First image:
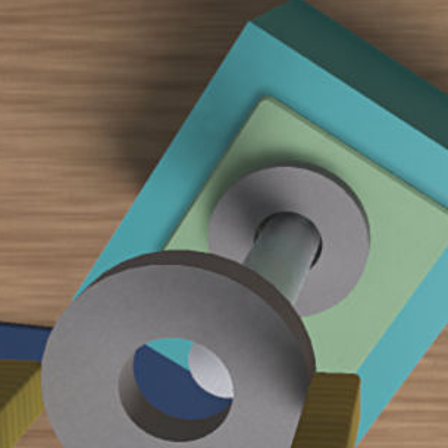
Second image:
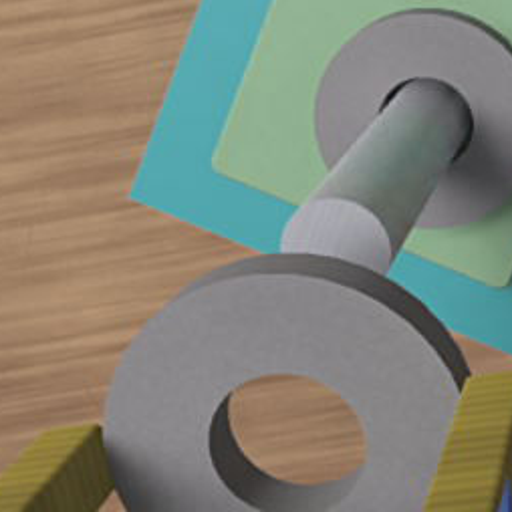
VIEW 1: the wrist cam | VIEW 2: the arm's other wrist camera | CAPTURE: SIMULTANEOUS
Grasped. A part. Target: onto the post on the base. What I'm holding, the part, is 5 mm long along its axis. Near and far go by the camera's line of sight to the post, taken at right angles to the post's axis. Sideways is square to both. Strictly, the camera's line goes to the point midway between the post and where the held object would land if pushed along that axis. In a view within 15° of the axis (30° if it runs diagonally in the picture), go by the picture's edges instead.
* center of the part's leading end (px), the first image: (187, 369)
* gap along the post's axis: 18.3 mm
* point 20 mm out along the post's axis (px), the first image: (187, 440)
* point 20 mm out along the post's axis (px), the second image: (275, 336)
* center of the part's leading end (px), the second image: (303, 416)
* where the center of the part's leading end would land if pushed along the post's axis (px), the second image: (354, 328)
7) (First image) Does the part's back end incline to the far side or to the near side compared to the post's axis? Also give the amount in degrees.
0°
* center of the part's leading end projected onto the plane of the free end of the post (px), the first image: (225, 306)
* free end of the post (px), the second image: (335, 250)
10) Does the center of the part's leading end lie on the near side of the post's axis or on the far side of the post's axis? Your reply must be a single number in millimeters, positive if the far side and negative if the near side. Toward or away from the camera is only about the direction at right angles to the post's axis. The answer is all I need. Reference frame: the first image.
-10.2
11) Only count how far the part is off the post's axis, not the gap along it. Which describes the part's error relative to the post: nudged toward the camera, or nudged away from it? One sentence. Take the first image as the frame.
It's nudged toward the camera.
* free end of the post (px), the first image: (227, 362)
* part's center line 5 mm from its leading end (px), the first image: (175, 390)
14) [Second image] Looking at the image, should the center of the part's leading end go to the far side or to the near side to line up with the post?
near side
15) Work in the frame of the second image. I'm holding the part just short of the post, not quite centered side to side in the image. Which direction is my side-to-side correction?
Leftward.
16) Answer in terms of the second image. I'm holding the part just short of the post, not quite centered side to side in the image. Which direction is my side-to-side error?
Rightward.
